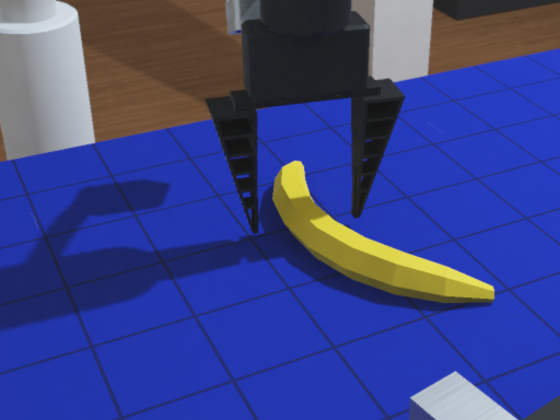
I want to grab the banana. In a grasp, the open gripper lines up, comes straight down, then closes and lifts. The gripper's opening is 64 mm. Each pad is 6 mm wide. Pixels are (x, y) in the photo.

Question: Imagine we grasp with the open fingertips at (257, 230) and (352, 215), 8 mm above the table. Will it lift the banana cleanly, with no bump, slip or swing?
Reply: Yes.
